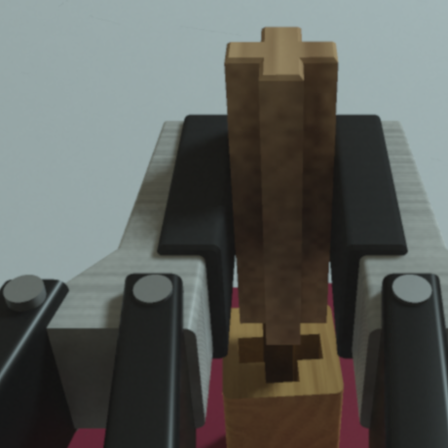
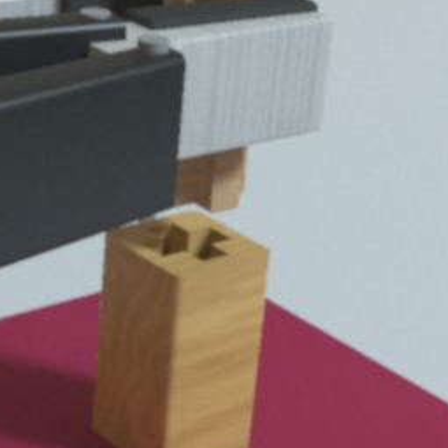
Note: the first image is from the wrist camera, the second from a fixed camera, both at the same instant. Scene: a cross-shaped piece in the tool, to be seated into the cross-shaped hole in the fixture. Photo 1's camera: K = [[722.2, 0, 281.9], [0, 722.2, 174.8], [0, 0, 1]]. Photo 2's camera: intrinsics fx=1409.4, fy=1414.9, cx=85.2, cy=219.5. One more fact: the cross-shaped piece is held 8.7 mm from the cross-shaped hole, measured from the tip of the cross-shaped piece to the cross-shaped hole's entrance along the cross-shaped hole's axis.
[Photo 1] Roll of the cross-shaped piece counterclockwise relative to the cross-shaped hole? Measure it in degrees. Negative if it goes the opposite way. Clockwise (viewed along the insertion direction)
-4
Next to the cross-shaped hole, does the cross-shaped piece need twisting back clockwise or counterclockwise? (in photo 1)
counterclockwise
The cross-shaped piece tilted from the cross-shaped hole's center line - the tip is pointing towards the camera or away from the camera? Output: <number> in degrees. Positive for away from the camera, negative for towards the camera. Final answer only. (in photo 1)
1
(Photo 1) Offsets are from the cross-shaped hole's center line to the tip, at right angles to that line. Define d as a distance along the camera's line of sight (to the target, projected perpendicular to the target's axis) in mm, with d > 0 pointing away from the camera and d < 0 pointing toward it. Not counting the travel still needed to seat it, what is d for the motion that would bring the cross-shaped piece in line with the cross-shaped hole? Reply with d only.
-0.9
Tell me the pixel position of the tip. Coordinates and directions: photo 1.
(283, 313)
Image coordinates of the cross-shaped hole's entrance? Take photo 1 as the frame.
(280, 348)
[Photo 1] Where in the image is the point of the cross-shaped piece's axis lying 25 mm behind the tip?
(282, 209)
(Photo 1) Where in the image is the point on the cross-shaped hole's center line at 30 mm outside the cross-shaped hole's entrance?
(279, 229)
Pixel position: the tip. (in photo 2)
(197, 196)
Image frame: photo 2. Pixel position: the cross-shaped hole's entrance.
(187, 241)
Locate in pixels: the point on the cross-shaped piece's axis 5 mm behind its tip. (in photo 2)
(199, 170)
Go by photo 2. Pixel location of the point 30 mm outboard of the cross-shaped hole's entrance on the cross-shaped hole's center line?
(201, 80)
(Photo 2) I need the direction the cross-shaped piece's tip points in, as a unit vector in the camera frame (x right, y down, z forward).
[-0.04, 0.92, 0.39]
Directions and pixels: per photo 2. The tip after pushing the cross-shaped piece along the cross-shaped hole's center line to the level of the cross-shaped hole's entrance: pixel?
(193, 241)
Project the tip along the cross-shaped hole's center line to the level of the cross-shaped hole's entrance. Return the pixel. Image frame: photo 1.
(283, 344)
